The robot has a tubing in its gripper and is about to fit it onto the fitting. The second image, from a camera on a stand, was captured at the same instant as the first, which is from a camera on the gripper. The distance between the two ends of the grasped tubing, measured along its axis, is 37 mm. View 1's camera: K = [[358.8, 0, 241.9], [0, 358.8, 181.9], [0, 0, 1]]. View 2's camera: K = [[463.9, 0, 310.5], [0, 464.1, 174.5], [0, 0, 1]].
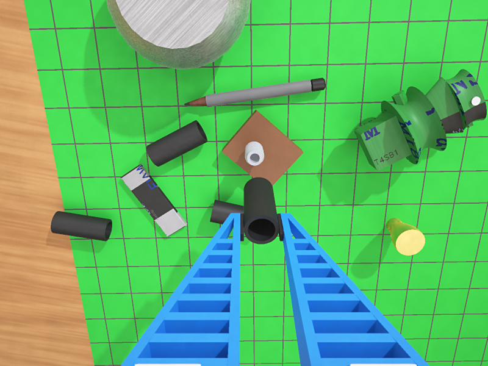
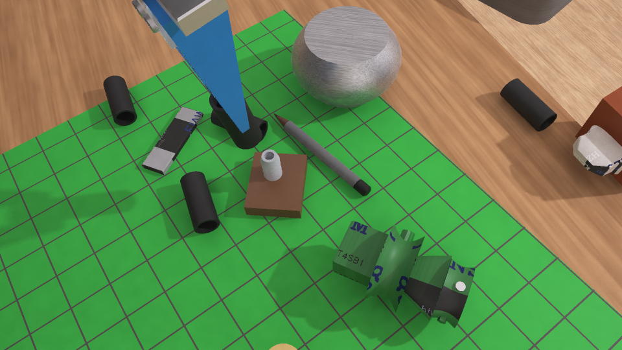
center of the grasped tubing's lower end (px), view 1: [258, 190]
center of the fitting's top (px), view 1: [254, 158]
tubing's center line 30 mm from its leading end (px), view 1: [260, 221]
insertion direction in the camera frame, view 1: [0.00, -0.32, 0.95]
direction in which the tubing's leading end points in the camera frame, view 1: [0.00, -0.47, 0.88]
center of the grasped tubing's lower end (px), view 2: [248, 137]
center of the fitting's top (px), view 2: [269, 155]
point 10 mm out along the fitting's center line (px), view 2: [267, 146]
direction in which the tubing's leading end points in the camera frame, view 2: [0.18, 0.44, 0.88]
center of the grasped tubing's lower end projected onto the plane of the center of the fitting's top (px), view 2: [255, 165]
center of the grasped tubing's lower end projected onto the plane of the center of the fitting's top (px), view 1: [256, 174]

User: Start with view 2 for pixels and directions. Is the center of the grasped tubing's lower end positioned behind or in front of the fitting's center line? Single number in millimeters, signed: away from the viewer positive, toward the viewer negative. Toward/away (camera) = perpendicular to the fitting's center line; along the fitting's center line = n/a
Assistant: -4.6

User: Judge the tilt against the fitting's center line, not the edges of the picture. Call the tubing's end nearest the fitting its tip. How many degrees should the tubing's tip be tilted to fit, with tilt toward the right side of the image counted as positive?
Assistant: -8°

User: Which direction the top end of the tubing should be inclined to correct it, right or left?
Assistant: It should be inclined to the right.

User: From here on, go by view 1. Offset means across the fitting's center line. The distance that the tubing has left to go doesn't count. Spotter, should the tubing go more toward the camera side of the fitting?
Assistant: Yes
